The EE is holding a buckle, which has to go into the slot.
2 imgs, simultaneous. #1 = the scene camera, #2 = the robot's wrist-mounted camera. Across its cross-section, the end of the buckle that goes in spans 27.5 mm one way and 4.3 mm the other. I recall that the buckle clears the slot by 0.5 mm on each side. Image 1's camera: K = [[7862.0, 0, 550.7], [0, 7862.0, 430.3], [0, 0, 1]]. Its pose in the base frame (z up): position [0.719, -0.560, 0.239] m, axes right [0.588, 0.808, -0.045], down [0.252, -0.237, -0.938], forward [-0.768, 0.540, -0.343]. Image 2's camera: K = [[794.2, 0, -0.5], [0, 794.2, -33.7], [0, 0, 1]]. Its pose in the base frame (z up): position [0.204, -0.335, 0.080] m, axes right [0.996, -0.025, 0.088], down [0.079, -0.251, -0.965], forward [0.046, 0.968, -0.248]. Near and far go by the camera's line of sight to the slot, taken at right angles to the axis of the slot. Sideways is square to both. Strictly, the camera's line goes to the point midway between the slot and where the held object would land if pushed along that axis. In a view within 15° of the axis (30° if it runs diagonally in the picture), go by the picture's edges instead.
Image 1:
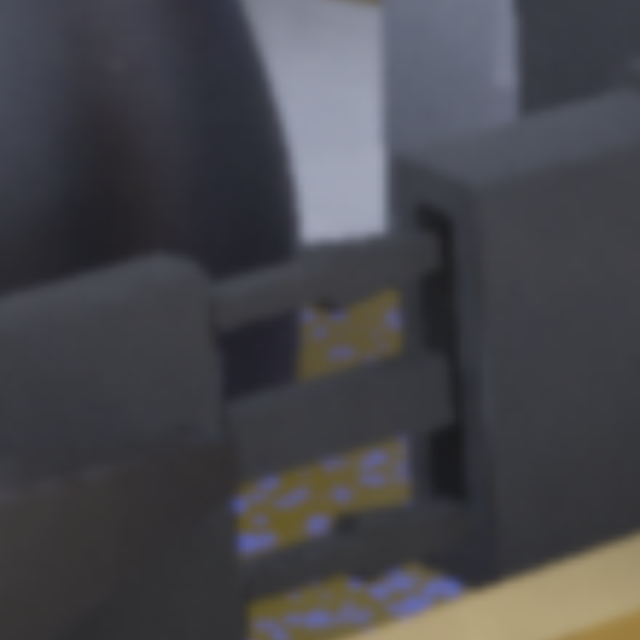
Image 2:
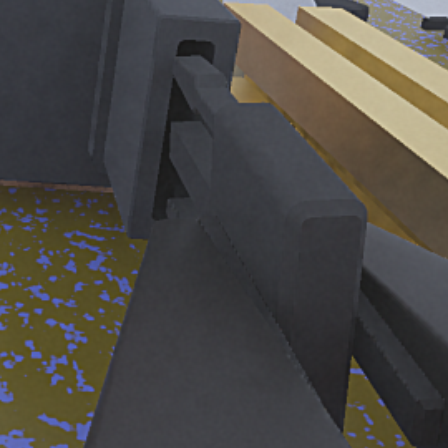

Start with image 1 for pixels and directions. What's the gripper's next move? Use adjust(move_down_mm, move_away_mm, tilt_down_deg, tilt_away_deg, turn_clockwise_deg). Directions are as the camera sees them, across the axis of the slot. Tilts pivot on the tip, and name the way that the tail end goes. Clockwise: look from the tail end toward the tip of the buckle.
adjust(-0.3, 0.0, -1, 1, 6)

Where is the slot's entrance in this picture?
(442, 378)

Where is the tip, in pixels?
(439, 383)

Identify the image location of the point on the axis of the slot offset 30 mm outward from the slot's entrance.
(123, 469)

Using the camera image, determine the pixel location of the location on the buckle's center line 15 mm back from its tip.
(284, 429)

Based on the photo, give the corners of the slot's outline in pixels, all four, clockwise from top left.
(413, 198), (452, 214), (470, 556), (432, 539)

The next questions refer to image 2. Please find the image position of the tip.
(184, 137)

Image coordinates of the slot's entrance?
(182, 134)

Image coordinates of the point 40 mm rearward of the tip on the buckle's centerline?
(300, 333)

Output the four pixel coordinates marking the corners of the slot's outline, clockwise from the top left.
(178, 38), (216, 41), (186, 224), (150, 221)

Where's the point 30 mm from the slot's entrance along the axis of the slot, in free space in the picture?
(252, 263)

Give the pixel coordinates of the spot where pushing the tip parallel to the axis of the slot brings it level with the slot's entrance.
(183, 136)

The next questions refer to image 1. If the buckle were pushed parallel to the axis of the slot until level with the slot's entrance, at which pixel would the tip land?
(443, 382)

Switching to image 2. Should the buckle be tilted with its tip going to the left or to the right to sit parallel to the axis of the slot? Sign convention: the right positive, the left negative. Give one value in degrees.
1.1
